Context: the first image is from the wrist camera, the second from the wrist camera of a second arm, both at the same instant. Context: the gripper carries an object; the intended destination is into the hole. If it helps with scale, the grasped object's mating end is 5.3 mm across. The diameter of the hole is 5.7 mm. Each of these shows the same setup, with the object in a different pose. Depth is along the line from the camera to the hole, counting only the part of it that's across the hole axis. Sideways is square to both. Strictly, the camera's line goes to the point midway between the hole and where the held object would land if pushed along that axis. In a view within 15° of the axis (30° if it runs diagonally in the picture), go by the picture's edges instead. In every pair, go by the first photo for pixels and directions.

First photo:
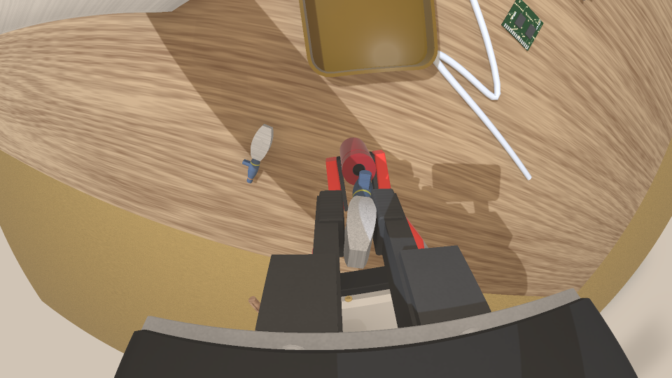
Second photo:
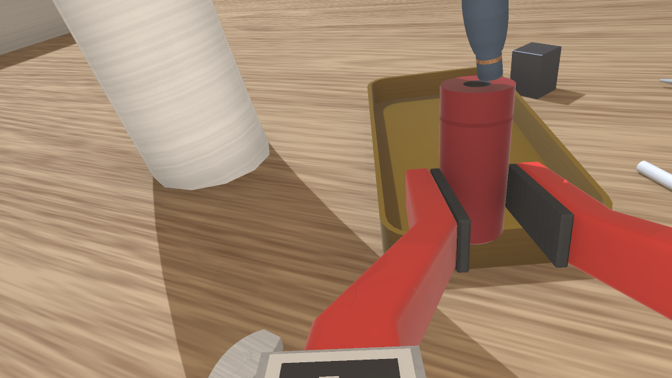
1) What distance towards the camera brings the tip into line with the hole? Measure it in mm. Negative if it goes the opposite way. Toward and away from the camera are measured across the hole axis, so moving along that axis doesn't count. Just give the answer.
3
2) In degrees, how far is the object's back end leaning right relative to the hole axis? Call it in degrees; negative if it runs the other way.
-11
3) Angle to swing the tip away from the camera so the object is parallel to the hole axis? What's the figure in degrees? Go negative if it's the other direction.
5
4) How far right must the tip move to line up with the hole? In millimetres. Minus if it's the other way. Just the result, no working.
-1
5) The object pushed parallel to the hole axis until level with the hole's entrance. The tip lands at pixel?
(363, 174)
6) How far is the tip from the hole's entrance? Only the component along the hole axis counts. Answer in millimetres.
2 mm

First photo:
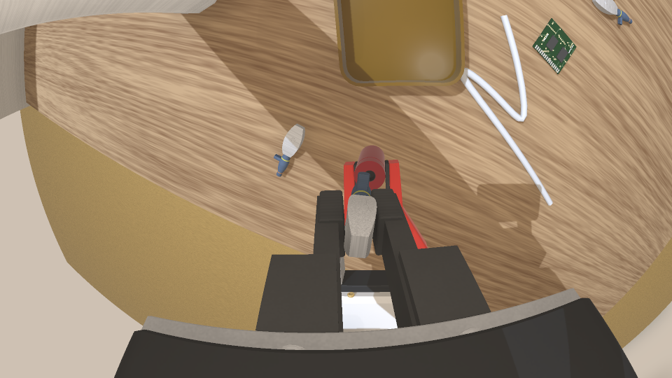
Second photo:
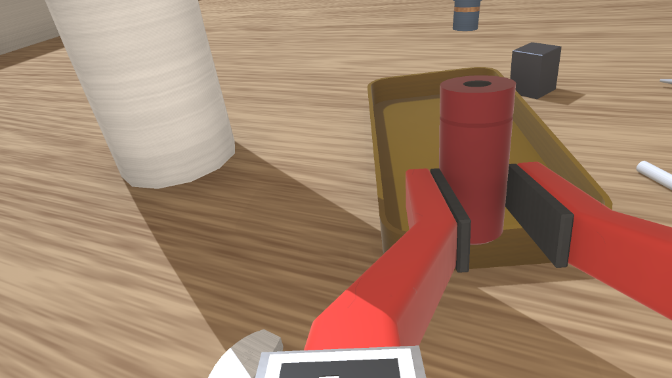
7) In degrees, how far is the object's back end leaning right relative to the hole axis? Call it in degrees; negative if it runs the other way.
3
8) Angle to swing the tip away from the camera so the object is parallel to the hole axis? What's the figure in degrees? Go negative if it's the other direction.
-1
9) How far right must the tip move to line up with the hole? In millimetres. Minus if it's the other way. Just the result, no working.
3
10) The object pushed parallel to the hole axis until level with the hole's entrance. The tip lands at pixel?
(363, 175)
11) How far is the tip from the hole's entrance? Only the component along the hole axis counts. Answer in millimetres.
12 mm

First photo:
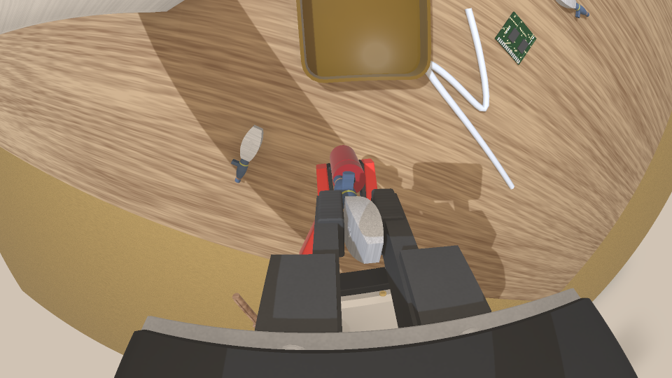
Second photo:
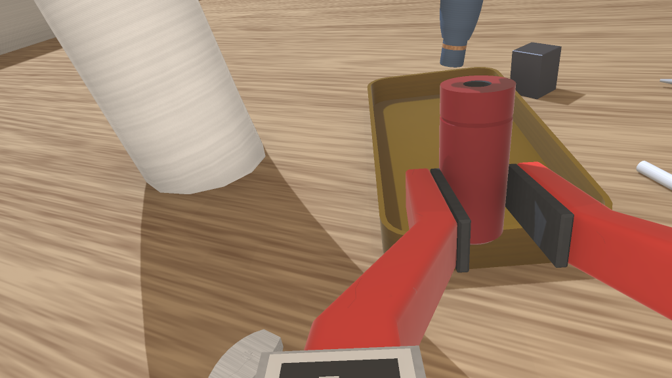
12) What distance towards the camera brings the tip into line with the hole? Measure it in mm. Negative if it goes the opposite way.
-3
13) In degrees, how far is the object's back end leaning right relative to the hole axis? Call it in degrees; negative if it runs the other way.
6
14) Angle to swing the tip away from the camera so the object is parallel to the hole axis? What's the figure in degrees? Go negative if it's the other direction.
5
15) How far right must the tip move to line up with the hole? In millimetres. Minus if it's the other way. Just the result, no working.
5
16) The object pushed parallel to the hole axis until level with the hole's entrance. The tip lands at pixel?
(338, 176)
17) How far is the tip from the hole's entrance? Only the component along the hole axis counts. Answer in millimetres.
4 mm

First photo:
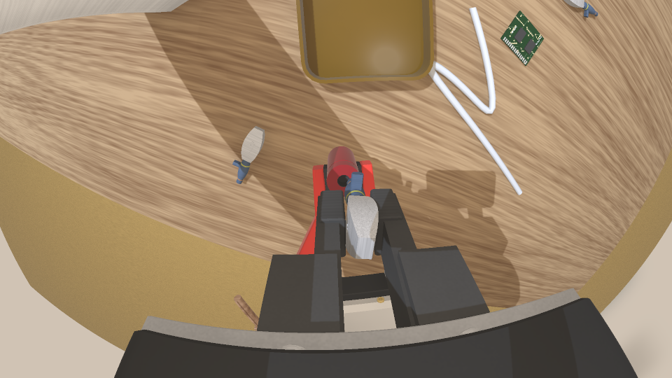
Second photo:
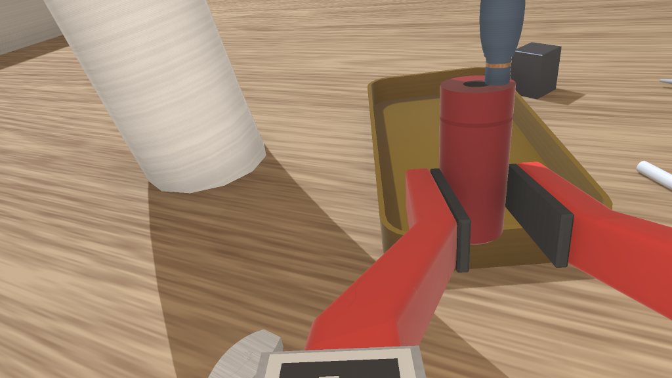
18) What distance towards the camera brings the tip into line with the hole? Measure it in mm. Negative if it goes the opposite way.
2
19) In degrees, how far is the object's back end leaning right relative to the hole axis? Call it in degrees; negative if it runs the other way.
0
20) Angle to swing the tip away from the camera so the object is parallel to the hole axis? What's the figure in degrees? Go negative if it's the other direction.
0
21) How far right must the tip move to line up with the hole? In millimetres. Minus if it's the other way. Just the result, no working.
-4
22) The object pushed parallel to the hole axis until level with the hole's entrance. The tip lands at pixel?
(352, 182)
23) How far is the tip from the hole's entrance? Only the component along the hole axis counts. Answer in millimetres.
0 mm

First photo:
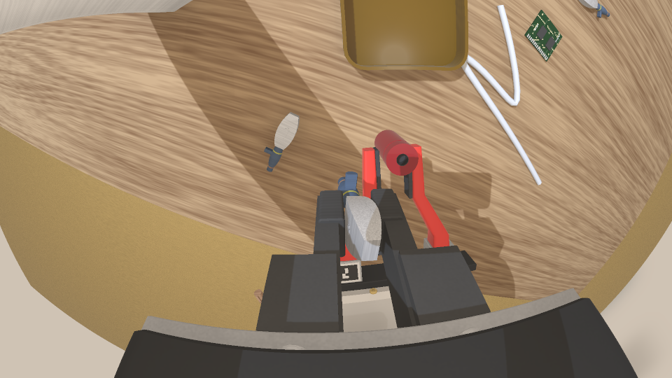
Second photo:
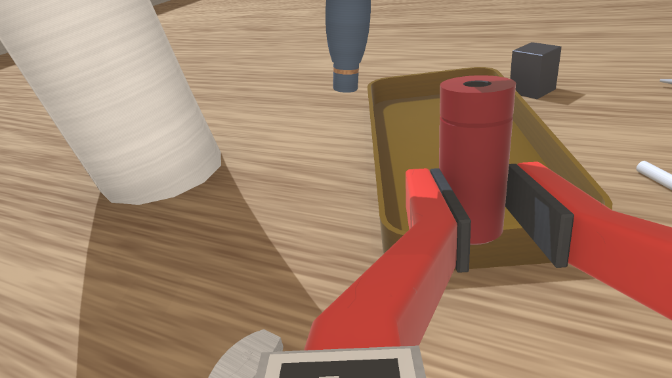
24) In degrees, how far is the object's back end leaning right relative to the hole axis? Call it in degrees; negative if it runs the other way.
5
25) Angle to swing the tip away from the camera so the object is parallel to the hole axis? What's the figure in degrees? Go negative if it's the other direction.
4
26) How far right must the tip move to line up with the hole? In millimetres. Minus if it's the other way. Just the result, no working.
30
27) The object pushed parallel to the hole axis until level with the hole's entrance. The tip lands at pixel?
(342, 179)
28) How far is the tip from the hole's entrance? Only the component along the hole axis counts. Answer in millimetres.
3 mm

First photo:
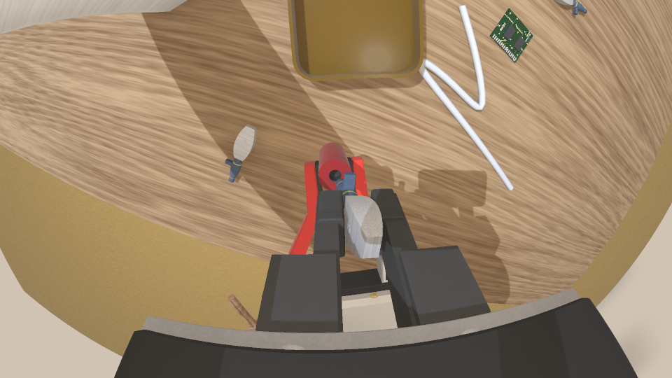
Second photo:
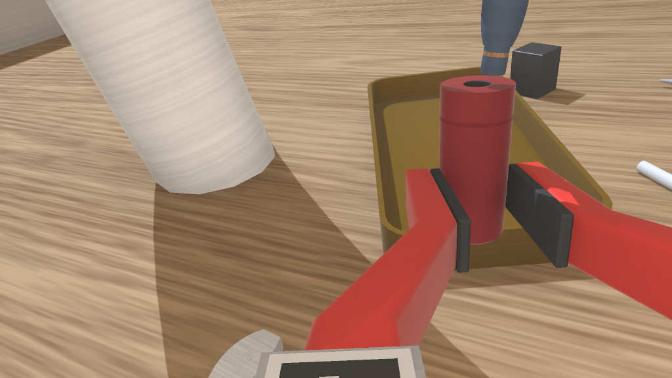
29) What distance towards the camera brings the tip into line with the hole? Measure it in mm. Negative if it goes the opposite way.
3
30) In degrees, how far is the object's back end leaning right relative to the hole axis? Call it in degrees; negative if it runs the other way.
6
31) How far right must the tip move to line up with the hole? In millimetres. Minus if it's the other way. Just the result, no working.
-2
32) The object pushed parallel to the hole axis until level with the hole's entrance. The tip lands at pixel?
(340, 181)
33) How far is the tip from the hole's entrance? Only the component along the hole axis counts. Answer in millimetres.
3 mm
